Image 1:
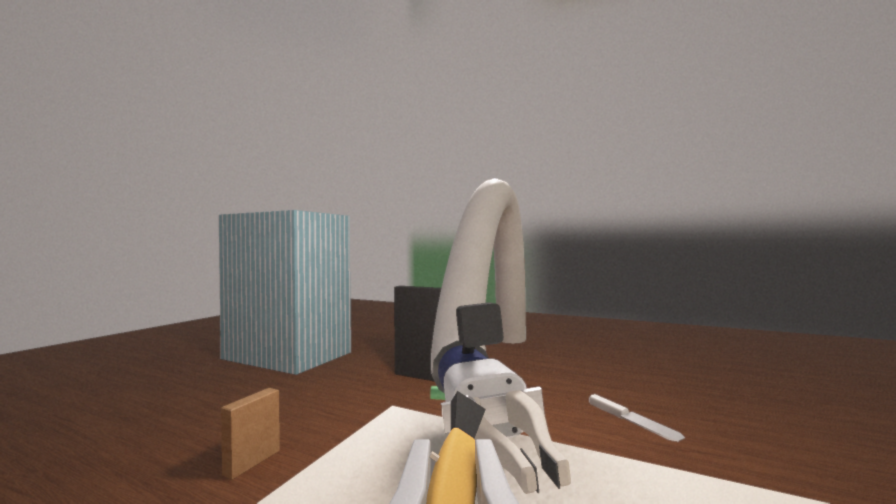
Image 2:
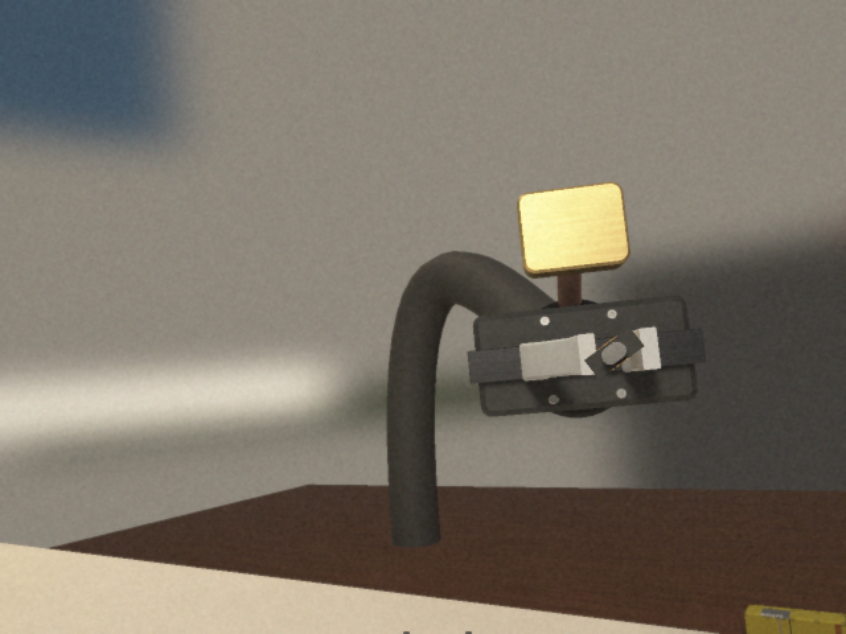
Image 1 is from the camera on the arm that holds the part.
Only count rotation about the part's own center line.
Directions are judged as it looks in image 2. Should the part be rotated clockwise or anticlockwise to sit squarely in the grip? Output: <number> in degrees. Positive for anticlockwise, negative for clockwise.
-31
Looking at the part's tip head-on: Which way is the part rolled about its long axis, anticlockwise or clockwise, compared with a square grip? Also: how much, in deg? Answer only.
31° anticlockwise
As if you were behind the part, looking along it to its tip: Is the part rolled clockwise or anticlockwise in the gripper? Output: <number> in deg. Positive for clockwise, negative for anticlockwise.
31
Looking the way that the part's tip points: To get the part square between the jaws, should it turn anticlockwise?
Yes
